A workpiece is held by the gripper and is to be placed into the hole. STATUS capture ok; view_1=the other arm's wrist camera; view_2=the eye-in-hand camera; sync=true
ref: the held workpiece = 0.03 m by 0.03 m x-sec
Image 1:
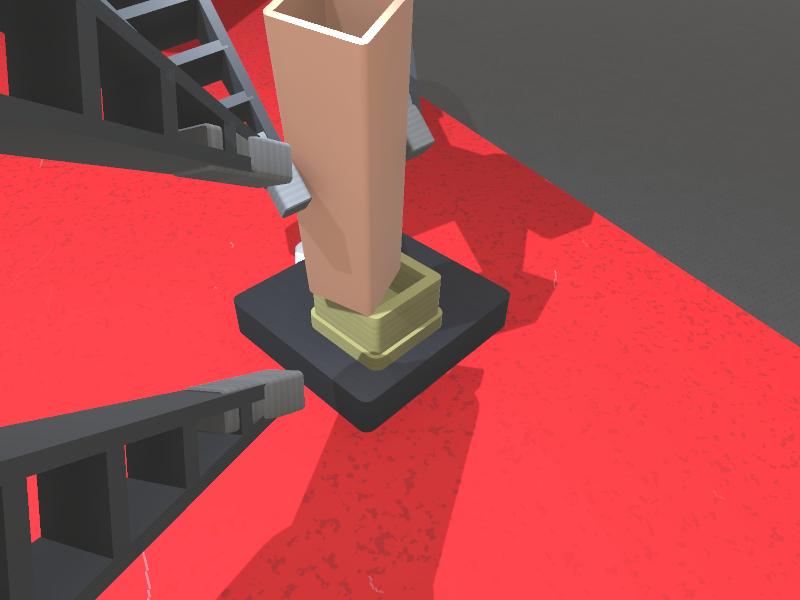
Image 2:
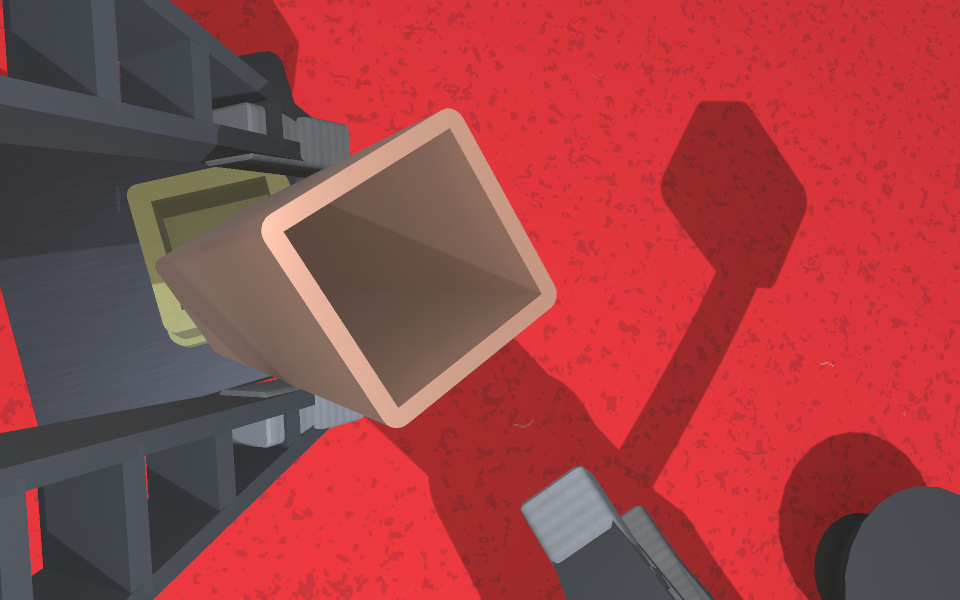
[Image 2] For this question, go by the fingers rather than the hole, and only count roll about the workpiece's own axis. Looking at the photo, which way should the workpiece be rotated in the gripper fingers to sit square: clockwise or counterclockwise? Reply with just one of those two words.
clockwise

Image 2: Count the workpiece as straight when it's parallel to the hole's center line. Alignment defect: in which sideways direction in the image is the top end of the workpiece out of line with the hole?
Right

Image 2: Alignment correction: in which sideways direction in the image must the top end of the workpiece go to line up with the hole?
Left

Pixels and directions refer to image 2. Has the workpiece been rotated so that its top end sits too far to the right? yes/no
yes

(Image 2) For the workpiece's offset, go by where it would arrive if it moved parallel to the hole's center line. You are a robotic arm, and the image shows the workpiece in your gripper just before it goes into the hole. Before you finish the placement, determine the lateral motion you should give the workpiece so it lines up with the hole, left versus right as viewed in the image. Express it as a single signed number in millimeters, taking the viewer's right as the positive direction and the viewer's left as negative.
-3.6 mm

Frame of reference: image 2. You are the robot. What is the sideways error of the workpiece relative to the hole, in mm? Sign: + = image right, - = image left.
+3.6 mm

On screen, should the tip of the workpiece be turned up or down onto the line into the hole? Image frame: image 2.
down

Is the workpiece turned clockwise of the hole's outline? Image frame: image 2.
No.

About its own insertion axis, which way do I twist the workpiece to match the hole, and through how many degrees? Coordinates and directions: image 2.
Clockwise, through 19 degrees.

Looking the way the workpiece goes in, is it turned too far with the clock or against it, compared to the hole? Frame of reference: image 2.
Against it

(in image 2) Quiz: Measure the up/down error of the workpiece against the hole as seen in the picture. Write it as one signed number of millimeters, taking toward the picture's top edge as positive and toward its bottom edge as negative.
-11.9 mm

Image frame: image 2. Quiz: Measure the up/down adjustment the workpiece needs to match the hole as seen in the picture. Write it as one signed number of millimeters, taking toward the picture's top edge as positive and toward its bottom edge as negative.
+11.9 mm

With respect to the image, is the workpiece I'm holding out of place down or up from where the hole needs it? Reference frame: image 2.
down
